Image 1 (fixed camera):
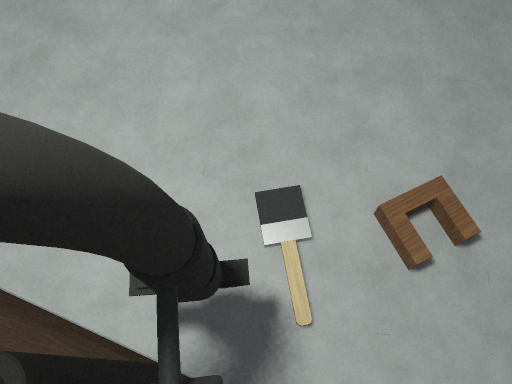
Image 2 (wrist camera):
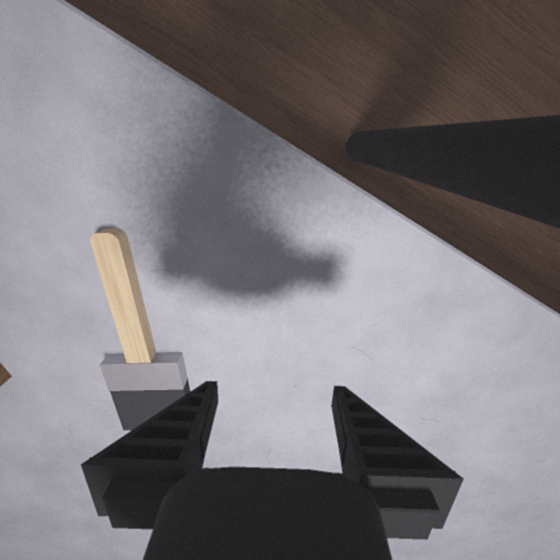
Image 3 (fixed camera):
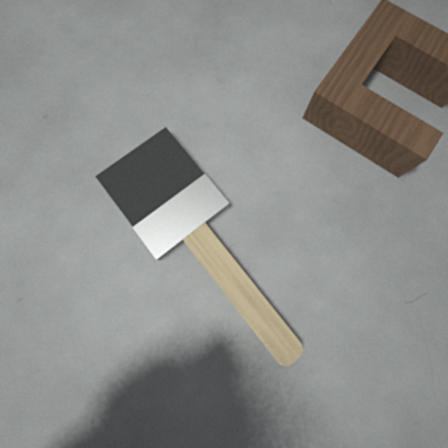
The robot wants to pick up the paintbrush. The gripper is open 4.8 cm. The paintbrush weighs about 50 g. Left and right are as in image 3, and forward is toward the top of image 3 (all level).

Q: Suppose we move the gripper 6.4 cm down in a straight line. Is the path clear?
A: Yes.
